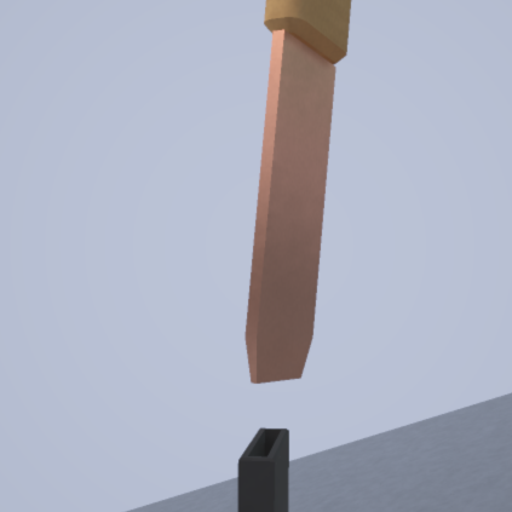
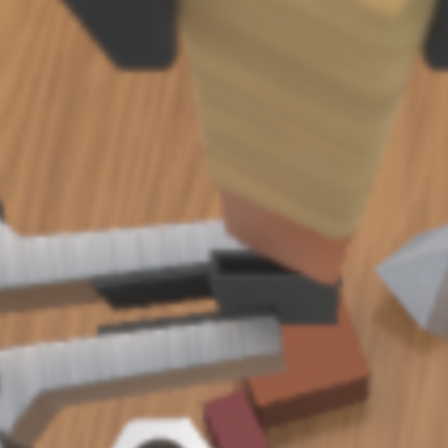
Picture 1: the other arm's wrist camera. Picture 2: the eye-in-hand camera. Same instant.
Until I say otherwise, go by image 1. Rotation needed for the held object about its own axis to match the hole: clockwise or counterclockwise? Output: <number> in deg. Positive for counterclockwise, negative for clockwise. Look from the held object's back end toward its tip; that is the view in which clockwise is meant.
24

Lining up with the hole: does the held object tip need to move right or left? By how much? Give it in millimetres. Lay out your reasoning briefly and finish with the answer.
Tip at (277, 380), hole at (266, 441)
Gap along the axis ≈ 10.9 mm
Pushed straight in, it lands at (276, 440)
Its miss has a component of 11.0 px right
Scale that way ≈ 5.46 px/mm
Offset = 11.0 / 5.46 = 2.0 mm
Final answer: left, 2.0 mm

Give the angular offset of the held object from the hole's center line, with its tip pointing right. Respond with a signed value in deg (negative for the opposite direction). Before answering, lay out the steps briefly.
Tip at (277, 380)
50 mm back along its center line: (300, 114)
If it were straight, that would be at (278, 112)
The difference has a component of 22.1 px right
At about 5.3 px/mm, that's 22.1 / 5.3 = 4.2 mm
Its back end leans asin(4.2 / 50) = 5° that way, so its tip points left
Final answer: -5

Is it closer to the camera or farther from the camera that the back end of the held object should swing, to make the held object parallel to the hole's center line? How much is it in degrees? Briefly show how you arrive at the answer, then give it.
If it were straight, the held object would be seen about 82° from end-on
It's seen about 83° from end-on
Its back end leans 83 - 82 = 1° farther from the camera, so its tip points closer to the camera
Final answer: closer, 1°

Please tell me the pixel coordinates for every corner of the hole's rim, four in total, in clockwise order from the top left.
(264, 429), (281, 429), (267, 456), (247, 456)

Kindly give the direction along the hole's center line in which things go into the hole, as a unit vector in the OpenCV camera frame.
[-0.01, 1.00, -0.05]

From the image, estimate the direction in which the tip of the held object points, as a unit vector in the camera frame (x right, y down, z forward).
[-0.09, 0.99, -0.06]

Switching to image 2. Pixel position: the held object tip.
(283, 260)

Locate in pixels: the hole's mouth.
(275, 264)

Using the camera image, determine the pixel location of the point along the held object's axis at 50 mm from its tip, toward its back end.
(286, 204)

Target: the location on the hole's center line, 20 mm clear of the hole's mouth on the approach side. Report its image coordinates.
(273, 236)

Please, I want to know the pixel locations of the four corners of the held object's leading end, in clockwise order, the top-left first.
(243, 237), (325, 276), (322, 282), (240, 244)

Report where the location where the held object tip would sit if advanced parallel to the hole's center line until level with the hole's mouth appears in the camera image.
(283, 274)

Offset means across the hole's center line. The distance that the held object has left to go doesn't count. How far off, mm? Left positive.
-1.5 mm

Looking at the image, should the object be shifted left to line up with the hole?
Yes

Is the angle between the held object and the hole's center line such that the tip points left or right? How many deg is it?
left, 1°
